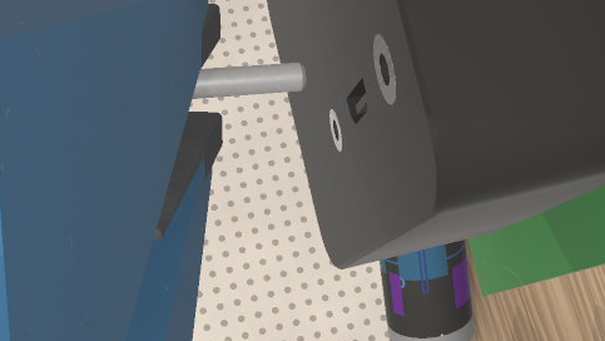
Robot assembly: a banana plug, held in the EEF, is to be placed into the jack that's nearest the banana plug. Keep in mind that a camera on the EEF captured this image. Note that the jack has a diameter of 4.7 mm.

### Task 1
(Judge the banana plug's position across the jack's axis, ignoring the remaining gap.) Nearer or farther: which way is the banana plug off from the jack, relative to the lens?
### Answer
Farther

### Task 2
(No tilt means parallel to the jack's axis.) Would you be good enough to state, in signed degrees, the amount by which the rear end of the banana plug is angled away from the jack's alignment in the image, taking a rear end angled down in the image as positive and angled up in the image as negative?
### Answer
-7°

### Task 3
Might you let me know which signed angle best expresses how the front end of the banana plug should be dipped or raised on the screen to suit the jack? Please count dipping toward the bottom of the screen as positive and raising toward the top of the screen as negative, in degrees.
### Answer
-7°

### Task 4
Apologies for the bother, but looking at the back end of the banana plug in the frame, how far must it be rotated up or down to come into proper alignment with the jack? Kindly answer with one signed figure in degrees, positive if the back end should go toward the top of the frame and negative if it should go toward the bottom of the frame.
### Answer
-7°

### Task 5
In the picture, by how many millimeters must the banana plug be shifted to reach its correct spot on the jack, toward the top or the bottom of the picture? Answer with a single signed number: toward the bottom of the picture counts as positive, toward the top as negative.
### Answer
+1.3 mm
